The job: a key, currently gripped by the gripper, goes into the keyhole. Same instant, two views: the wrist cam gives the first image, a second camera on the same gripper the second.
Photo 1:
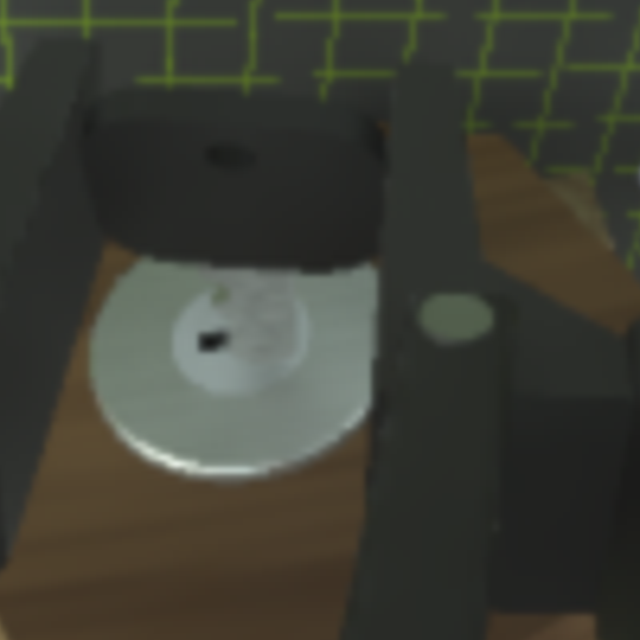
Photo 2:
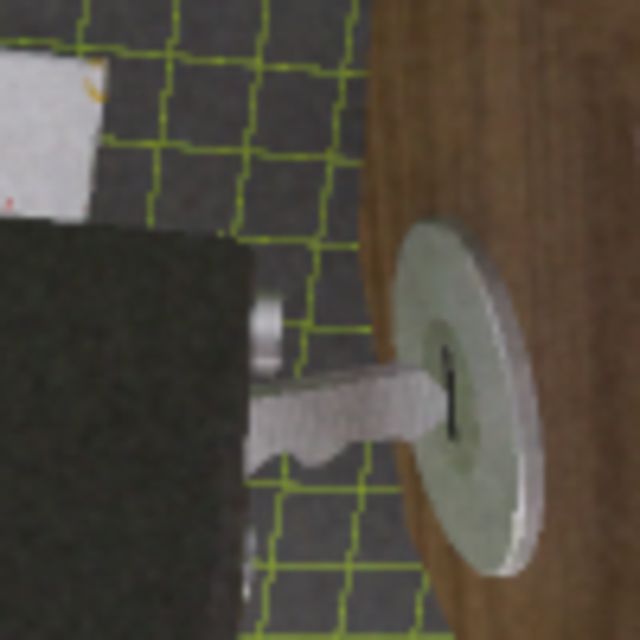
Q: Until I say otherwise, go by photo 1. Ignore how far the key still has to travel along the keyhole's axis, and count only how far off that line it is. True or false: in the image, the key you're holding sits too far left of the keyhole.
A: False
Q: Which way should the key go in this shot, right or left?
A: It should go left.
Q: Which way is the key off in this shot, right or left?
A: It's off to the right.
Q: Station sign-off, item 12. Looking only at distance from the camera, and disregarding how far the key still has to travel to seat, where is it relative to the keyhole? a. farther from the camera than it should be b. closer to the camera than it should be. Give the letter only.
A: b
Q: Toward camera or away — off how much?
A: 4.3 mm toward the camera.
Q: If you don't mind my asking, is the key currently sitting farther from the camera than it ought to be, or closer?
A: closer
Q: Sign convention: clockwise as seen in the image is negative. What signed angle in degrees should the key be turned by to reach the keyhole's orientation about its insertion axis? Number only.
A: 12.8
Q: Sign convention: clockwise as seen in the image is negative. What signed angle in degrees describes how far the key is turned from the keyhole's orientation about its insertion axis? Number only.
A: -12.8
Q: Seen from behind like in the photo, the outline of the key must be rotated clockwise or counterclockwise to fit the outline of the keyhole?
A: counterclockwise
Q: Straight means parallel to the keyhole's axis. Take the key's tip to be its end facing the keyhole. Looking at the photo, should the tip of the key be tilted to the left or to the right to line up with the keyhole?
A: To the right.
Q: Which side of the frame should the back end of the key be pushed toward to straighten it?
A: Left
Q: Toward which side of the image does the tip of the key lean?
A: Left
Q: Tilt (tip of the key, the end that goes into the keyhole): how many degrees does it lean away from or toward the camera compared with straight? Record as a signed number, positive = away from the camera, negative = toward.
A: 11.8°
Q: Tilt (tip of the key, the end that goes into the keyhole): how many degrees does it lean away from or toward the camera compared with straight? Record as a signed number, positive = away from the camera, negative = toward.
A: 11.8°
